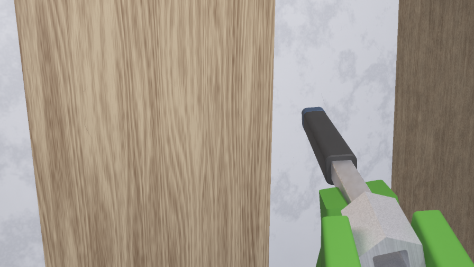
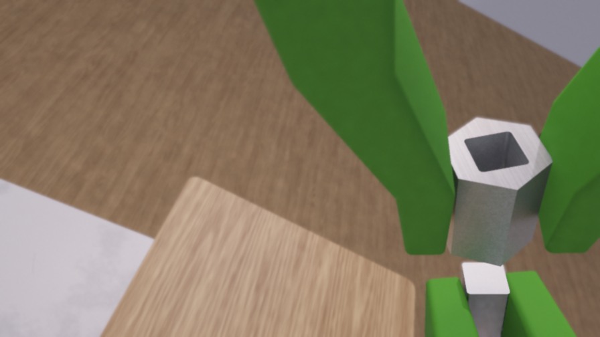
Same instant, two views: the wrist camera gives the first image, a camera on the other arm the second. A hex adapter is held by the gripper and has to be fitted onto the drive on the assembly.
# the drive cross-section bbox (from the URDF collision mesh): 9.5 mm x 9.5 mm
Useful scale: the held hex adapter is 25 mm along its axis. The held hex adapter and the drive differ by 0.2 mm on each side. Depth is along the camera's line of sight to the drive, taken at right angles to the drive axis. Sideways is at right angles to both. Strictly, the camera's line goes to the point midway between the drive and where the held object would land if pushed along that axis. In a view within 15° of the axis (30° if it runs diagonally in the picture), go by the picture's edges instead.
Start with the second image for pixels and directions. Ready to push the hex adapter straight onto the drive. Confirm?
Not yet. Swing the hex adapter's rear end 7° to the far side, pivoting on its leading end. Turn it 12° clockwise, as seen from its rear end. Move the hex adapter 0.002 m right and 0.004 m to the near side. Then push it straight on.
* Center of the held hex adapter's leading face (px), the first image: x=370, y=216
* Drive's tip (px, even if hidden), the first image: x=364, y=212
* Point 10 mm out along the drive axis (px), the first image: x=371, y=225
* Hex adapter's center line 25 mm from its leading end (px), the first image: x=392, y=266
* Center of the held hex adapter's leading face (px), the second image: x=482, y=229
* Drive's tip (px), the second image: x=485, y=277
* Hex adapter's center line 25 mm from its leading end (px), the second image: x=495, y=151
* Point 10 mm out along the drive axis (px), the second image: x=489, y=248
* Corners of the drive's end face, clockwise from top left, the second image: x=461, y=262, x=502, y=262, x=510, y=293, x=467, y=293
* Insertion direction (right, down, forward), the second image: [0.12, 0.78, 0.61]
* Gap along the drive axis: 0.012 m
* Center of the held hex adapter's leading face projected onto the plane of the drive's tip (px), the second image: x=478, y=264
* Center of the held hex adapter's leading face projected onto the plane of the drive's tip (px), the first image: x=361, y=202
